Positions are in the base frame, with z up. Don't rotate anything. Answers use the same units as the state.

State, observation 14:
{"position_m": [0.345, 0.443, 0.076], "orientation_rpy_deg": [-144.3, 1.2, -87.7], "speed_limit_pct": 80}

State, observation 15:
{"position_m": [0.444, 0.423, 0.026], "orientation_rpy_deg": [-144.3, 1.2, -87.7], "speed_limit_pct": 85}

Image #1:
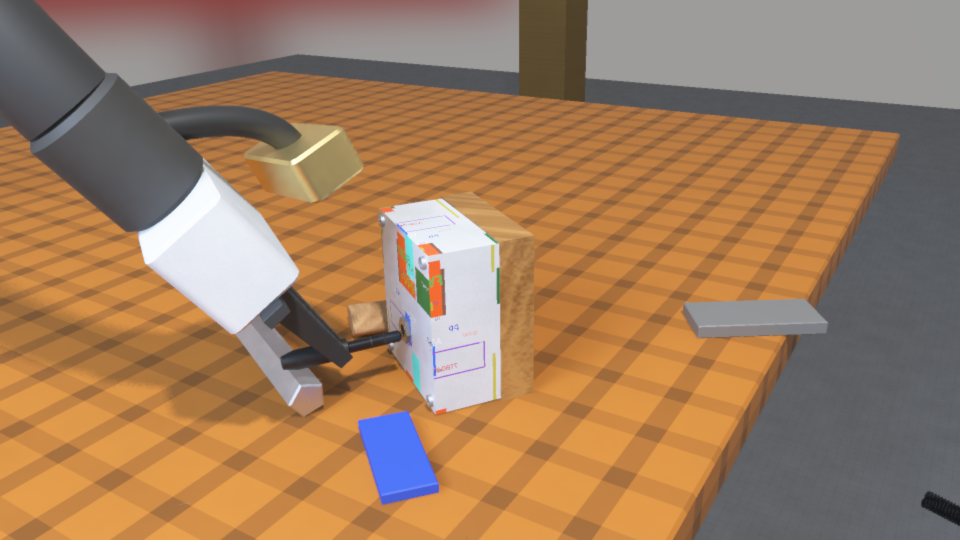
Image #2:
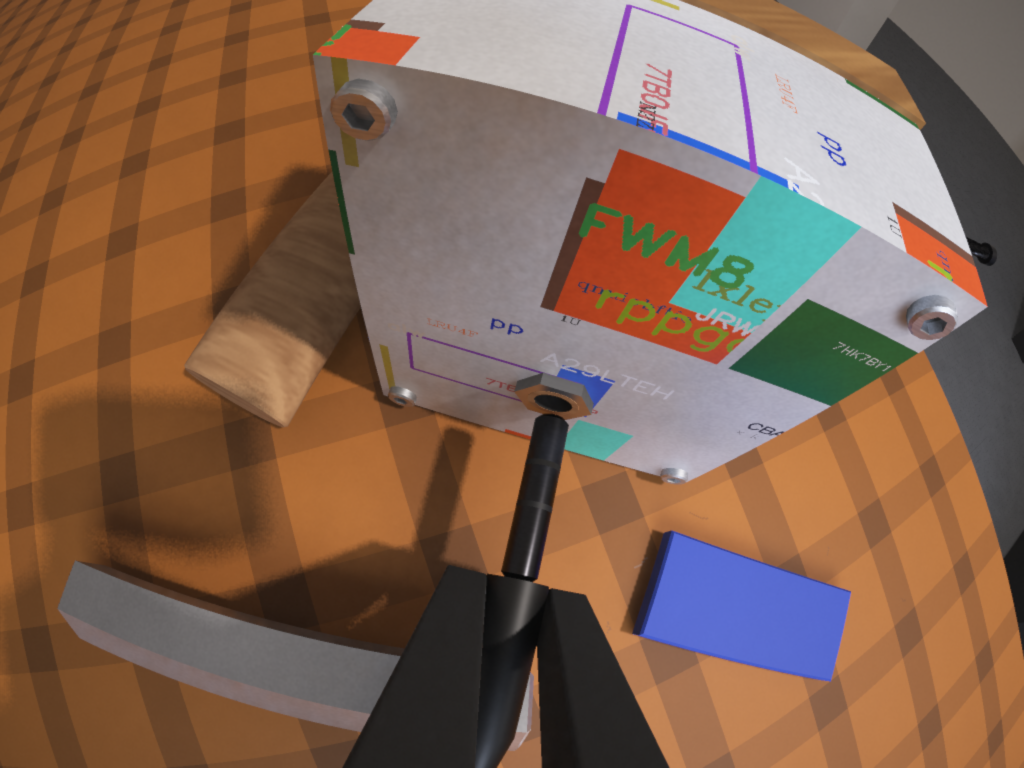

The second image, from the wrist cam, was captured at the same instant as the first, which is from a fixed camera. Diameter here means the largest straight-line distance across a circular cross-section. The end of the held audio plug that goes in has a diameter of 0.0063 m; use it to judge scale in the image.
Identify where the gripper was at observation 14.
[0.345, 0.443, 0.076]

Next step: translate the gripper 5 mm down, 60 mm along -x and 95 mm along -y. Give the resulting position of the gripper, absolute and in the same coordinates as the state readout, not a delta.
[0.384, 0.328, 0.021]
